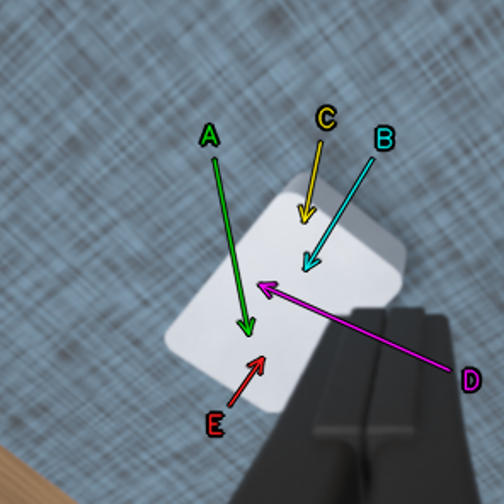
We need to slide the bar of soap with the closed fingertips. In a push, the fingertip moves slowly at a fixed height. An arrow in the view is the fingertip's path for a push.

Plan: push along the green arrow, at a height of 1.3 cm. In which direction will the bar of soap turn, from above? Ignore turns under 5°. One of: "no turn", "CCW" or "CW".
CCW
